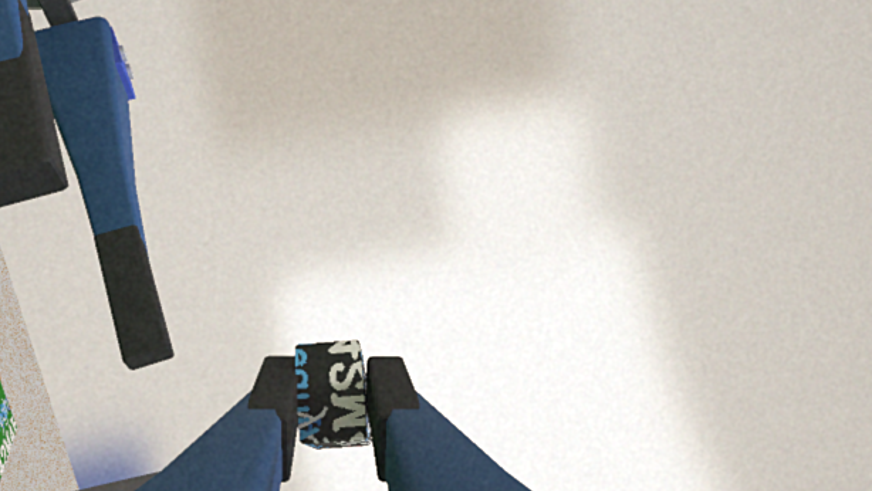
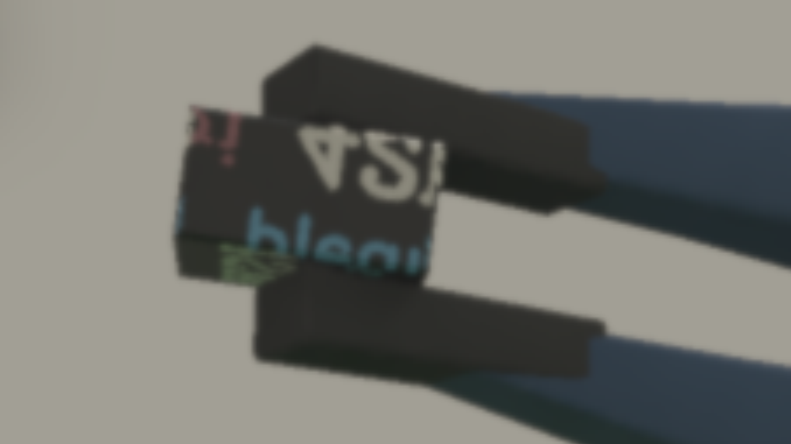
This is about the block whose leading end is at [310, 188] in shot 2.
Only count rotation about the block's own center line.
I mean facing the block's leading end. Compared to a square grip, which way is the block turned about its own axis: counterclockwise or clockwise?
clockwise
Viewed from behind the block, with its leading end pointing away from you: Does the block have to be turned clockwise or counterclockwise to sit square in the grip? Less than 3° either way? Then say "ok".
clockwise
